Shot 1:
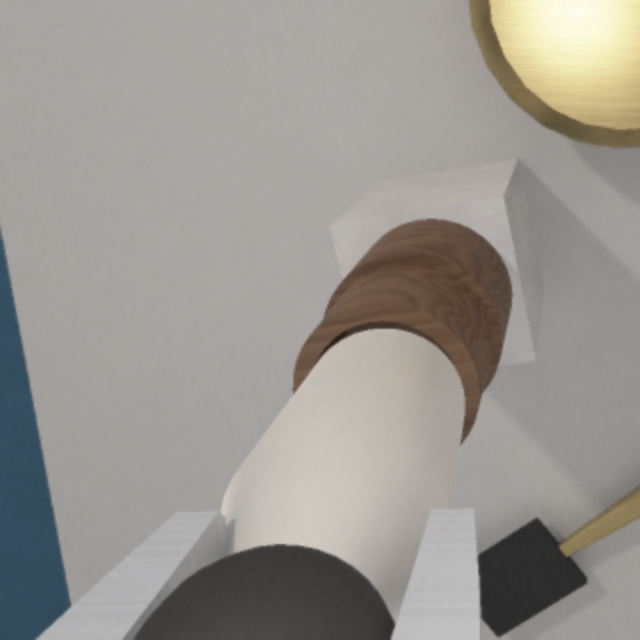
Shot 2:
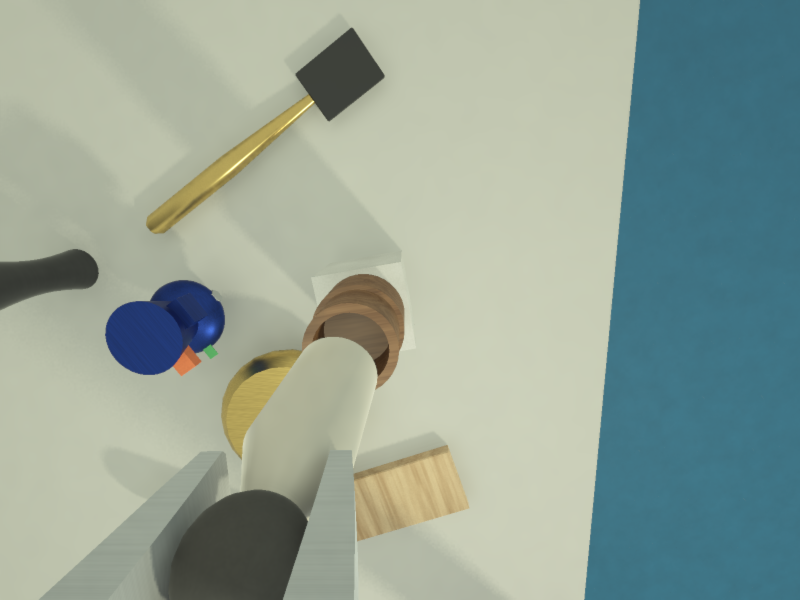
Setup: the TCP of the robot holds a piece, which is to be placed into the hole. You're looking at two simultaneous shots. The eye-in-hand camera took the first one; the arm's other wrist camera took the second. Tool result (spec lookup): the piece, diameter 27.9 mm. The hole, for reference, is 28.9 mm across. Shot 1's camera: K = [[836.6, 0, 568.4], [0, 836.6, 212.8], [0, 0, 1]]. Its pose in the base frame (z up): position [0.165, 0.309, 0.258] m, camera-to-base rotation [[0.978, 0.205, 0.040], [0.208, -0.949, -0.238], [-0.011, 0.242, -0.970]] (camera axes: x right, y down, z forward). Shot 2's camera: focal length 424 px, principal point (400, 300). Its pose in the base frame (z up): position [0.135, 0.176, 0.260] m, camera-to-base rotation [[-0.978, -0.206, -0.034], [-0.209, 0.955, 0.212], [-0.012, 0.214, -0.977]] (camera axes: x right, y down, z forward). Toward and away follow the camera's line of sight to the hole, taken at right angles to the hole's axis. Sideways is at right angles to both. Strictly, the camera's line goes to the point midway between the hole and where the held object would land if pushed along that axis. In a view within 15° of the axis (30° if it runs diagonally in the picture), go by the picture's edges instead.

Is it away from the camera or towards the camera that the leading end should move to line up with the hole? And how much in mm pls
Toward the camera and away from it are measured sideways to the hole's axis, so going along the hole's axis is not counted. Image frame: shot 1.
4.8 mm away
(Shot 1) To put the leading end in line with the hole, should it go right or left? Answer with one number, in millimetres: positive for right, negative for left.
-1.0
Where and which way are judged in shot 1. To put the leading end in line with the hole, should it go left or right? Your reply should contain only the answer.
Left
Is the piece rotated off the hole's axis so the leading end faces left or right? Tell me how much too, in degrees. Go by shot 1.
1 degree left
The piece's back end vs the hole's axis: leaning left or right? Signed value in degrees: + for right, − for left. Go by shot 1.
1
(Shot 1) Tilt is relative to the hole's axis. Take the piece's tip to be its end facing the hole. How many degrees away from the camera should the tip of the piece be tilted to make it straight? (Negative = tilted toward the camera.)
-7°
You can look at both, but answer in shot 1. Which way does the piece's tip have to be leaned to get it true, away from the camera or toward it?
Toward
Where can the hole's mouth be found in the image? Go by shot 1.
(386, 391)
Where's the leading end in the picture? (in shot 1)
(385, 404)
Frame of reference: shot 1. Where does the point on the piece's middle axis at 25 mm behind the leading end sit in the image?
(359, 466)
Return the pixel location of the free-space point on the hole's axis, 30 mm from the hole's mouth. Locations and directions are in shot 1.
(344, 476)
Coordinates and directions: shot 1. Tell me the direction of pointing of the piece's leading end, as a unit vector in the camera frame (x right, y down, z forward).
[-0.06, -0.14, 0.99]
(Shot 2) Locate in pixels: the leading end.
(337, 373)
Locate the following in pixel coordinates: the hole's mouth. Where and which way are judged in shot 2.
(350, 350)
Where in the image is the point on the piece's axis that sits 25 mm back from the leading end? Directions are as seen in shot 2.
(317, 415)
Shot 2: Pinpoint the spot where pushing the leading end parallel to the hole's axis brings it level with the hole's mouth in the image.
(342, 360)
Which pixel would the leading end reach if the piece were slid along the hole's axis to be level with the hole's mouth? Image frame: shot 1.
(400, 373)
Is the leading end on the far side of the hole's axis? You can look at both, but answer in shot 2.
Yes
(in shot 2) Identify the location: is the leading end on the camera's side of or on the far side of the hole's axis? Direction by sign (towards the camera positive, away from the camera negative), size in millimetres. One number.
-4.7
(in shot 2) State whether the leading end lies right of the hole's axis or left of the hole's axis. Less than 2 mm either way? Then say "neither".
neither
